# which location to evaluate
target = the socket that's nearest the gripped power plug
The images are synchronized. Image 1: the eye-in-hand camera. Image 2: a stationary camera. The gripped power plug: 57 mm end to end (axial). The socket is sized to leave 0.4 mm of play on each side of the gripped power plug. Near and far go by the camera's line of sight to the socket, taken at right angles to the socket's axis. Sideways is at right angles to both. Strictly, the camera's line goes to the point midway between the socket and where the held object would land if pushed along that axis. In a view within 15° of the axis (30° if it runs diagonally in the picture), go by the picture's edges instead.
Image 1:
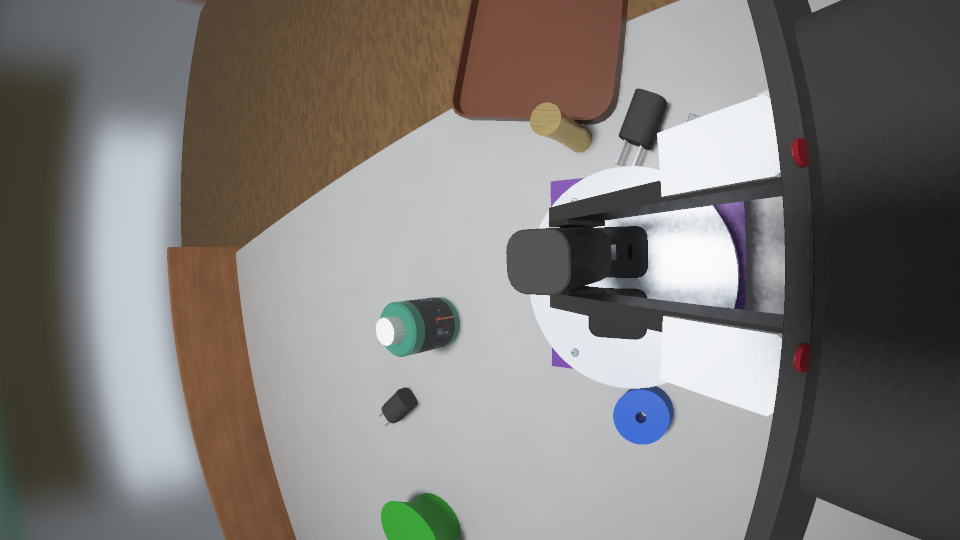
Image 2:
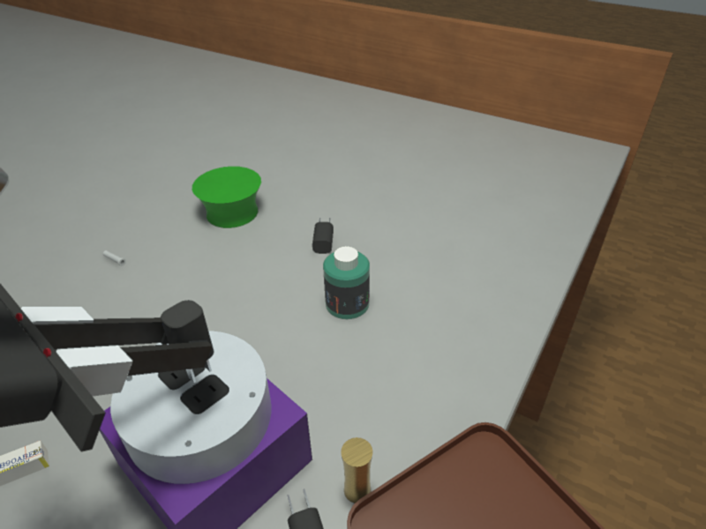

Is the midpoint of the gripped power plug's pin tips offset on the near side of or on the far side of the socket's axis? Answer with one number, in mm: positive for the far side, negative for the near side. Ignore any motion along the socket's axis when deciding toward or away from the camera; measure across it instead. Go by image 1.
1
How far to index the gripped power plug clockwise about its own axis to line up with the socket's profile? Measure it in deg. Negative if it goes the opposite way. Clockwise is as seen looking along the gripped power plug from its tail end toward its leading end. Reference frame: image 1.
0
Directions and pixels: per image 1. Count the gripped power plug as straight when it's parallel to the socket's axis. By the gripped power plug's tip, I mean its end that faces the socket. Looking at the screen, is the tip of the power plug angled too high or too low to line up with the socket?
Too high
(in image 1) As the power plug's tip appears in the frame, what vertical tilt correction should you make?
Tip tilted down
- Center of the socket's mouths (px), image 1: (617, 252)
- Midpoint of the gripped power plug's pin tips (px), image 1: (601, 252)
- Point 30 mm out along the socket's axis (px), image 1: (595, 251)
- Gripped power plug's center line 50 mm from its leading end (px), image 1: (546, 260)
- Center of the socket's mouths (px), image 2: (204, 393)
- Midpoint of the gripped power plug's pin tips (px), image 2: (200, 374)
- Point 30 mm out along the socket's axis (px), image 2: (196, 366)
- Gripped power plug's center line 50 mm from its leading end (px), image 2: (183, 320)
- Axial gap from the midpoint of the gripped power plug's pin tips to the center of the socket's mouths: 20 mm
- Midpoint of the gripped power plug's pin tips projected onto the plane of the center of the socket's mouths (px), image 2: (206, 392)
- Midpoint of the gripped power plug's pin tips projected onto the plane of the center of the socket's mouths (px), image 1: (615, 252)
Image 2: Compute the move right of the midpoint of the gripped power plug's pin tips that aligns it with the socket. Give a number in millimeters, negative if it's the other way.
-1
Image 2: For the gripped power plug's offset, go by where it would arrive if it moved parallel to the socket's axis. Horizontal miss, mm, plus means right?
1 mm
